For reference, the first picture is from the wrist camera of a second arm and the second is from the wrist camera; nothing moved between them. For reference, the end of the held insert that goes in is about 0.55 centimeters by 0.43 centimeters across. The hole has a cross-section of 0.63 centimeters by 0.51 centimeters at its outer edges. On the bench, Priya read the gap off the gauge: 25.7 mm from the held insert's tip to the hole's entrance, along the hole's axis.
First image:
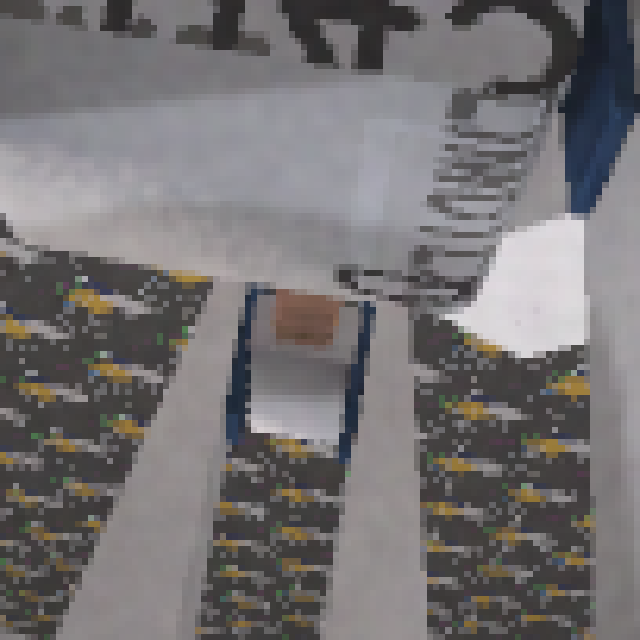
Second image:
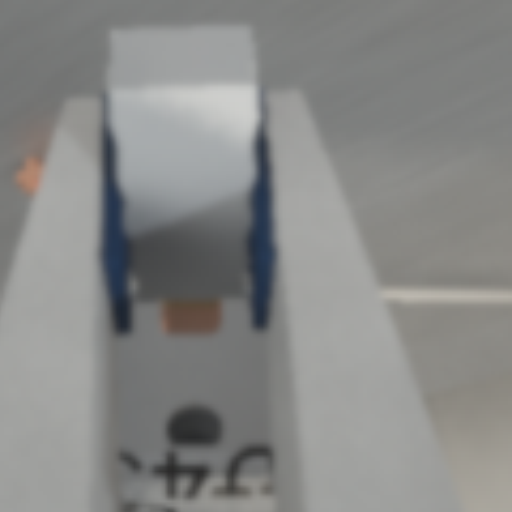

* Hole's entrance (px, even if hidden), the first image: [315, 190]
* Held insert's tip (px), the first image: [308, 291]
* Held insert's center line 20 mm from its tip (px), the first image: [302, 363]
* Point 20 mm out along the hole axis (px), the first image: [310, 271]
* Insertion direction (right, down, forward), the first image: [-0.02, -0.40, -0.92]
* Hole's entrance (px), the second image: [194, 429]
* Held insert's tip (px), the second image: [191, 319]
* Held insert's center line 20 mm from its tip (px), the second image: [187, 210]
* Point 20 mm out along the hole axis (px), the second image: [191, 347]
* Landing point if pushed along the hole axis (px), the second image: [195, 429]
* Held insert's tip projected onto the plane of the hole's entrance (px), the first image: [314, 191]
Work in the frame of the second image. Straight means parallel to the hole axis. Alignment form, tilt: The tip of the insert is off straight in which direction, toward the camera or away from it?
The tip is off straight by 4.4° away from the camera.
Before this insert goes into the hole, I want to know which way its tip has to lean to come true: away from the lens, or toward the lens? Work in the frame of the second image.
Toward the lens
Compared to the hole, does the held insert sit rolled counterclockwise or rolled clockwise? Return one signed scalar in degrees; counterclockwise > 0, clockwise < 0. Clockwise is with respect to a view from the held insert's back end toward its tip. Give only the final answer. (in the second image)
0.0
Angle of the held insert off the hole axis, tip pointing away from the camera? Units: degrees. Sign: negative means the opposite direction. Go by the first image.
4.4
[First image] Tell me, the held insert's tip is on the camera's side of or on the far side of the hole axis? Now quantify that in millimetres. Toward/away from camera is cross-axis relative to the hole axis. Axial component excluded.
0.1 mm to the camera's side
